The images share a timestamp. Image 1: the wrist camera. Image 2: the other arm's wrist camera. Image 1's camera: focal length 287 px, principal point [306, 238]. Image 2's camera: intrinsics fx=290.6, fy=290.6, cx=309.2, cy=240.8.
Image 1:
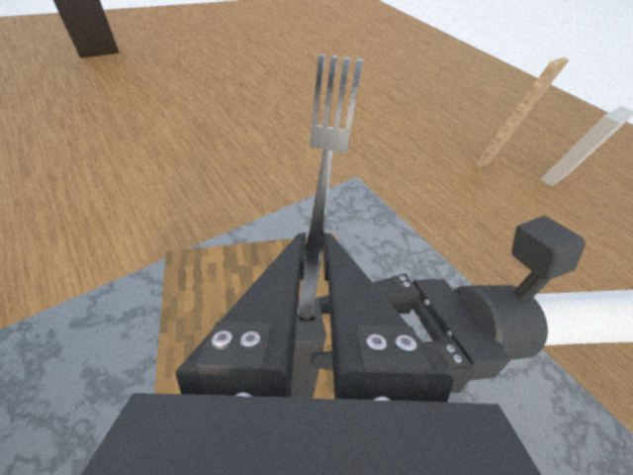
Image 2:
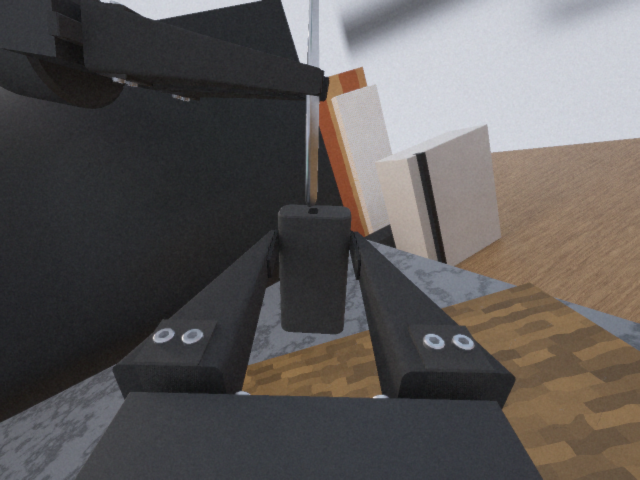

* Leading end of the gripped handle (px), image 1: [304, 317]
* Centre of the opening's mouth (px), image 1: [306, 317]
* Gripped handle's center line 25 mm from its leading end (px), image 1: [308, 292]
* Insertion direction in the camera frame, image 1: [-0.10, 0.83, 0.55]
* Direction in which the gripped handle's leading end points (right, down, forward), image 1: [-0.10, 0.83, 0.55]
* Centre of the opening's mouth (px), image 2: [313, 210]
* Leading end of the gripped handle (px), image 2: [311, 205]
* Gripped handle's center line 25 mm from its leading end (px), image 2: [311, 162]
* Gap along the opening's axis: 2.5 mm
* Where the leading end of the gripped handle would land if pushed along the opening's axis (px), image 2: [311, 209]
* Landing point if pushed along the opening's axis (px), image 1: [304, 319]
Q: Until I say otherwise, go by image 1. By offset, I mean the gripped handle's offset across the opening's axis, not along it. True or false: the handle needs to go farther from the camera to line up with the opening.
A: True
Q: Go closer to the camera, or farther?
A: Farther.
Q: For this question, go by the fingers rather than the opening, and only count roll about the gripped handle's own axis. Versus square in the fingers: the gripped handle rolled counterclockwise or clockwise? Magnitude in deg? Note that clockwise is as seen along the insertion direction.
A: 17° clockwise
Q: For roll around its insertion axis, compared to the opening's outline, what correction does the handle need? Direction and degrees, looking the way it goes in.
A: Counterclockwise 27°
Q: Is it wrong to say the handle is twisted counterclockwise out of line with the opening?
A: Yes
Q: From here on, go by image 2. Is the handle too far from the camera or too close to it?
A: Too far from the camera, by 2.1 mm.
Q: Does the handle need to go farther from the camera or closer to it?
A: Closer to the camera, by 2.1 mm.
